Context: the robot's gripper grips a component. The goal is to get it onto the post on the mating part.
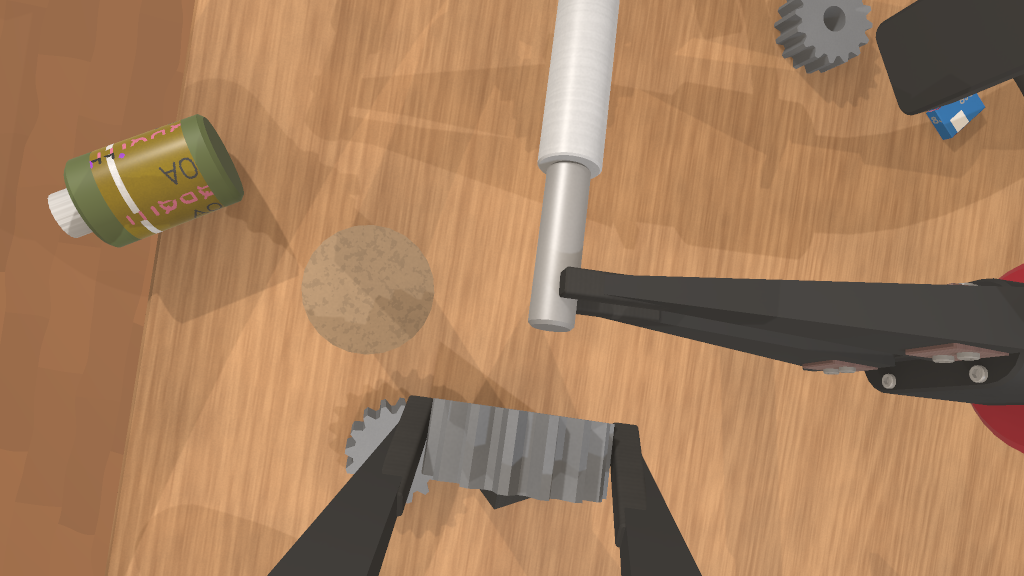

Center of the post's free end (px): (550, 328)
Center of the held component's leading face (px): (523, 410)
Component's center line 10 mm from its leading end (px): (517, 448)
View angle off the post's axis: 80°
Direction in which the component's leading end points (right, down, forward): [0.14, -0.97, 0.18]
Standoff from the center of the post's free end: 24 mm
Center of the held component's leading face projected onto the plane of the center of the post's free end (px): (533, 323)
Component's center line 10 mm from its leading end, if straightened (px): (518, 448)

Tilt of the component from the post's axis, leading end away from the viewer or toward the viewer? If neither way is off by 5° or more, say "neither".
neither

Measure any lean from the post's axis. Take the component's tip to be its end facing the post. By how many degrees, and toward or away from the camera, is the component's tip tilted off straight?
3 degrees, toward the camera.

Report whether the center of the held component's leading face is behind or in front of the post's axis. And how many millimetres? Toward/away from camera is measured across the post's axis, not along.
3 mm in front

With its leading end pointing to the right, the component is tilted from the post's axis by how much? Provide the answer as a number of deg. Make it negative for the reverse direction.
1

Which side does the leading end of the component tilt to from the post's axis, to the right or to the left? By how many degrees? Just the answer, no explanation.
1° right
